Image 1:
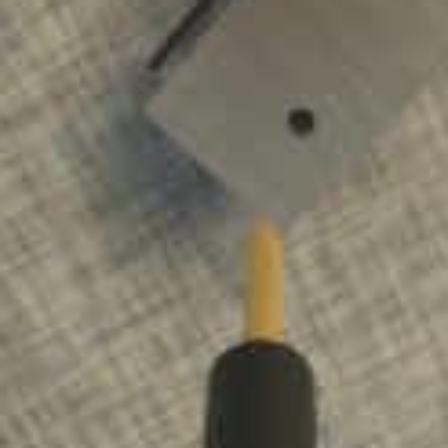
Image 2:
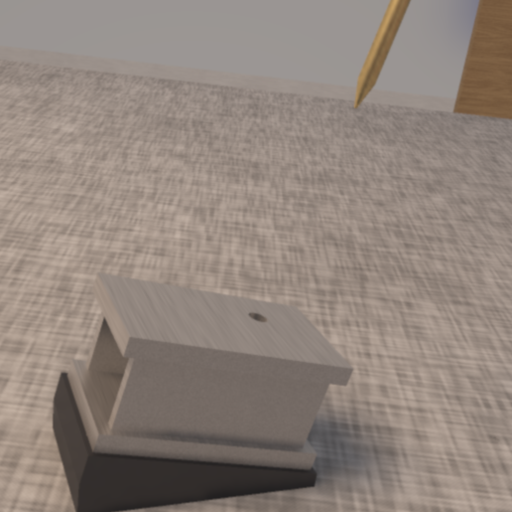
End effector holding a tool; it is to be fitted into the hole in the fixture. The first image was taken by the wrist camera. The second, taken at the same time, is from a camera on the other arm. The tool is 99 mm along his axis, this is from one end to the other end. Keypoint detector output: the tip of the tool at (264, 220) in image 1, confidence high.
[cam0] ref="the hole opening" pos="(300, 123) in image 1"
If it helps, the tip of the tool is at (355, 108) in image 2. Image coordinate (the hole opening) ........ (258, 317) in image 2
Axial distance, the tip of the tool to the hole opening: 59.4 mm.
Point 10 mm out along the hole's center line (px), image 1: (301, 140)
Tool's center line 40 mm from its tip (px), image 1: (260, 389)
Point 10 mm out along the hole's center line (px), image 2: (270, 283)
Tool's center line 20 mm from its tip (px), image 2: (390, 24)
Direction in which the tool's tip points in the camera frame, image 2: [-0.36, 0.91, 0.22]
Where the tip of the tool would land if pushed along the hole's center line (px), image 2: (270, 330)
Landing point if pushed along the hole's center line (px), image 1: (269, 99)
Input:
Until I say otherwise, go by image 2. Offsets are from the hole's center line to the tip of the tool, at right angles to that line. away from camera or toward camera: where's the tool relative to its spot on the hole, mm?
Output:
toward camera, 5.7 mm
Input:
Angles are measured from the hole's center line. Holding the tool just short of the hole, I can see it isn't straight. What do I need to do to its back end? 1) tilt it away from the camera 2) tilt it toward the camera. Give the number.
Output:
2
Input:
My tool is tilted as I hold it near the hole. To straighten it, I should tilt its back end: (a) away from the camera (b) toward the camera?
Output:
b
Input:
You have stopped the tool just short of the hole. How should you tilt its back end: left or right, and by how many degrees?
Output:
Left, 1.9°
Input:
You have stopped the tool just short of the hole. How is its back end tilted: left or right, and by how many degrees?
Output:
Right, 1.9°
